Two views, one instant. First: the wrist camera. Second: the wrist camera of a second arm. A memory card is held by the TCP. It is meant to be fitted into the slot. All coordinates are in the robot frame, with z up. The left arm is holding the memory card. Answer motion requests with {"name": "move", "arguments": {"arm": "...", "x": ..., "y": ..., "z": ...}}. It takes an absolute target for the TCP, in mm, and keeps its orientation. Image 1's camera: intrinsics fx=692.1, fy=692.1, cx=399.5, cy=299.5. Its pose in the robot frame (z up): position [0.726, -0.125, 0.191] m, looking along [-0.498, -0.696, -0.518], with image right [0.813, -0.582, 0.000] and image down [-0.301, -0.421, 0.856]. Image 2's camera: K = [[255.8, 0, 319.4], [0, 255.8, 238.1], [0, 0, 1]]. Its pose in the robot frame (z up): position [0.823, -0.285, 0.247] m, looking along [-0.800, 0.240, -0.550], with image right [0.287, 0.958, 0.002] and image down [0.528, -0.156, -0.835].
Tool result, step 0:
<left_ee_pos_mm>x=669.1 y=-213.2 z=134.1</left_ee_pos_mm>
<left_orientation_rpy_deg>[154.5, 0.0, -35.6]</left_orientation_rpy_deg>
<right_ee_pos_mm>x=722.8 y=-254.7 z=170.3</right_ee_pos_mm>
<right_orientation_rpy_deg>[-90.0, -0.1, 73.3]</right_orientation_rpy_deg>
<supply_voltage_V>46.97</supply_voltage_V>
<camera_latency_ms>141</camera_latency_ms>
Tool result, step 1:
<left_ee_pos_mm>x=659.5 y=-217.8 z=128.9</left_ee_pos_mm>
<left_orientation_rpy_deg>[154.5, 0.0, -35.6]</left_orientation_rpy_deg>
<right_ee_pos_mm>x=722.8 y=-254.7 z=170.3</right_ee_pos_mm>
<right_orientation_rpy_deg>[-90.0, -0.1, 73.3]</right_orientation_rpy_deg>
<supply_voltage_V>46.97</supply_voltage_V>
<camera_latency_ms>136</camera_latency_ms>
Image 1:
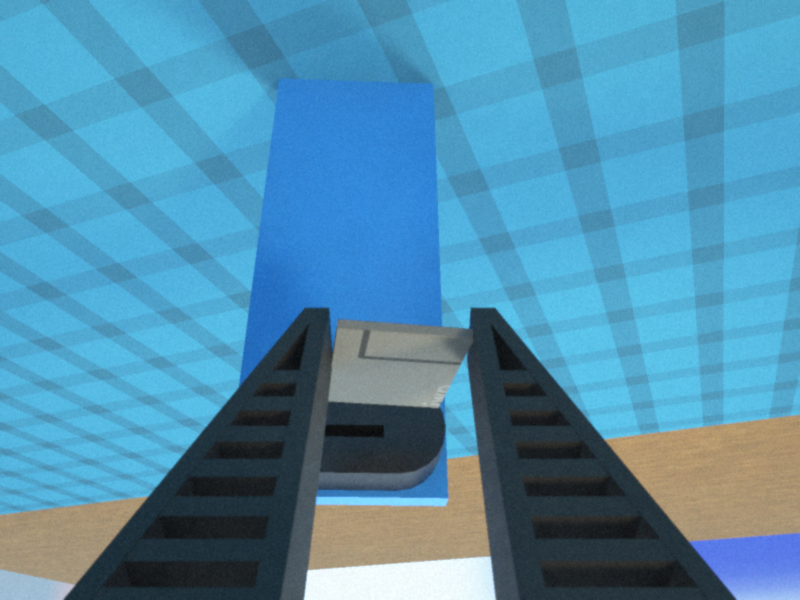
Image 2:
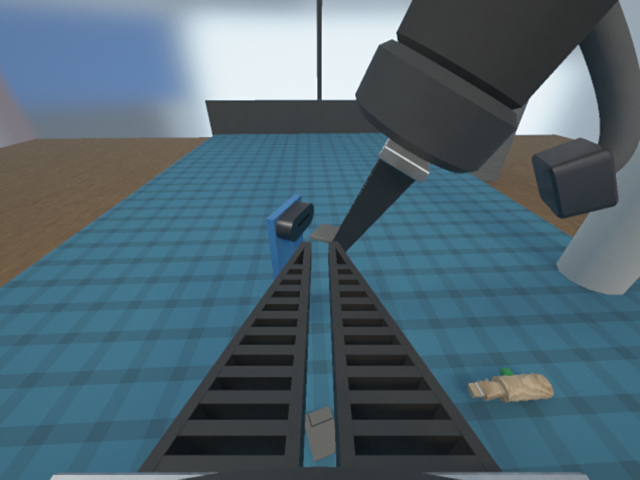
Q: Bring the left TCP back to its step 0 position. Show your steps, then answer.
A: Now at x=659.5 y=-217.8 z=128.9
Move by x=9.6 y=4.6 z=5.2
x: 659.5 + 9.6 = 669.1
y: -217.8 + 4.6 = -213.2
z: 128.9 + 5.2 = 134.1
Final answer: {"name": "move", "arguments": {"arm": "left", "x": 669.1, "y": -213.2, "z": 134.1}}
